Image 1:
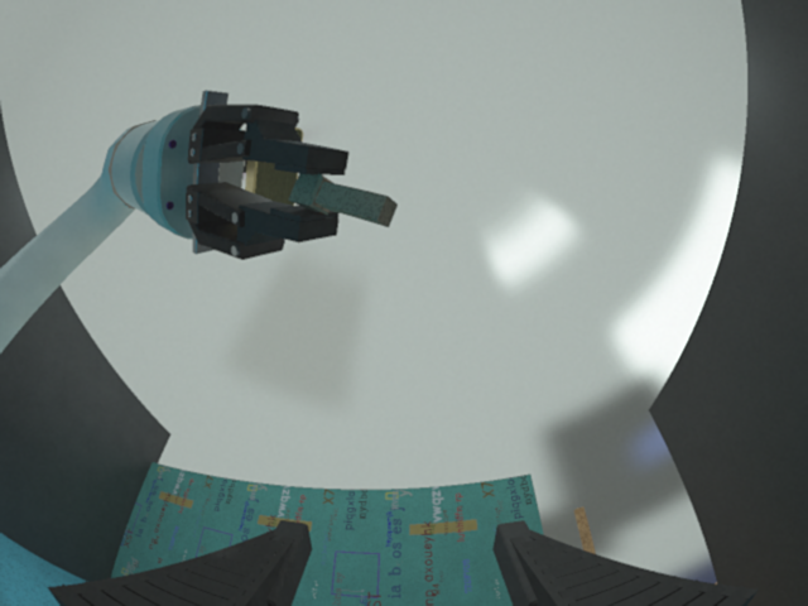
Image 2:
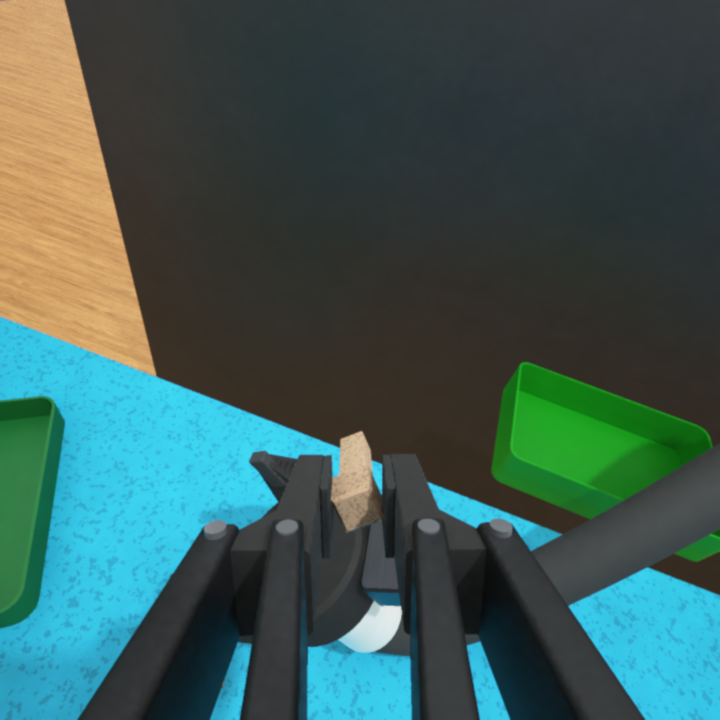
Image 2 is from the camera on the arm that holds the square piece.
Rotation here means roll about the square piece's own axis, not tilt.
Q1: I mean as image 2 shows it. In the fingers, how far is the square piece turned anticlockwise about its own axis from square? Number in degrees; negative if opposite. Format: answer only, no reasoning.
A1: 21.7
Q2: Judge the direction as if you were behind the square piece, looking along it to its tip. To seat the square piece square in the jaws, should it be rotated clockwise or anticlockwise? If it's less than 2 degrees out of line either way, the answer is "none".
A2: Clockwise
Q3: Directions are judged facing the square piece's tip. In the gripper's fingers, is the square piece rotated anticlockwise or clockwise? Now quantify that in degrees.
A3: Clockwise, 21.7 degrees
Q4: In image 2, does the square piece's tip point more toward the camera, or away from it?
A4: Away
